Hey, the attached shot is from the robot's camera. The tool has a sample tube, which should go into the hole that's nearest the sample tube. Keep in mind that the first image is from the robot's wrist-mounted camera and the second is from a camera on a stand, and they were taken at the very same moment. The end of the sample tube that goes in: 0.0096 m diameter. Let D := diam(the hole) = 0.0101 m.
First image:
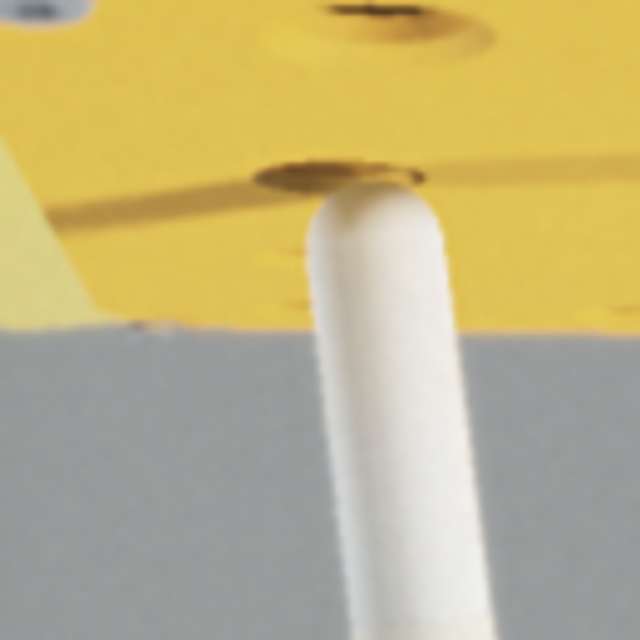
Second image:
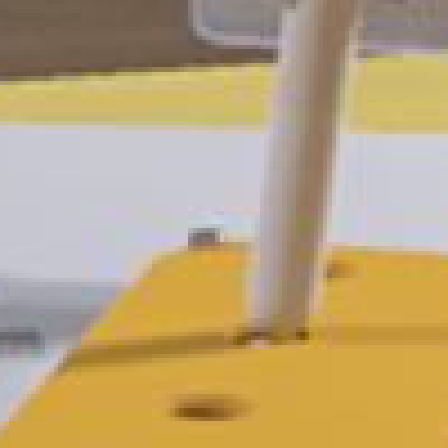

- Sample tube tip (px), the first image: (366, 181)
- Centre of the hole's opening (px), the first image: (339, 178)
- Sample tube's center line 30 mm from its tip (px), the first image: (419, 607)
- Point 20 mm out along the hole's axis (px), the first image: (338, 462)
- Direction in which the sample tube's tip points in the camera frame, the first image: [-0.12, -0.99, 0.08]
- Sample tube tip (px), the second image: (277, 332)
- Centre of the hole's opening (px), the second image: (262, 334)
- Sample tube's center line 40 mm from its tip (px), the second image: (320, 34)
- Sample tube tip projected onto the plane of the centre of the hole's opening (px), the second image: (277, 334)
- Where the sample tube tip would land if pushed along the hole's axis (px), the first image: (366, 178)

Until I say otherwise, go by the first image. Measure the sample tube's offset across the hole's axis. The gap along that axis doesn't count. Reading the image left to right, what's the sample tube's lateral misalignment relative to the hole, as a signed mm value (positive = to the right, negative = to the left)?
+1.9 mm

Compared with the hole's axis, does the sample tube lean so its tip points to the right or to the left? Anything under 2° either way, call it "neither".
Left

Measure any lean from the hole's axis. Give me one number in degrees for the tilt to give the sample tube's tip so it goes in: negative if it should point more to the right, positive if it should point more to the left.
-7°

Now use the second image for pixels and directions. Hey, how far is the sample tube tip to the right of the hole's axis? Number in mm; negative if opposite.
+1.9

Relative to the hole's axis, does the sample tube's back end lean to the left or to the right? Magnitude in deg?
Right, 7°
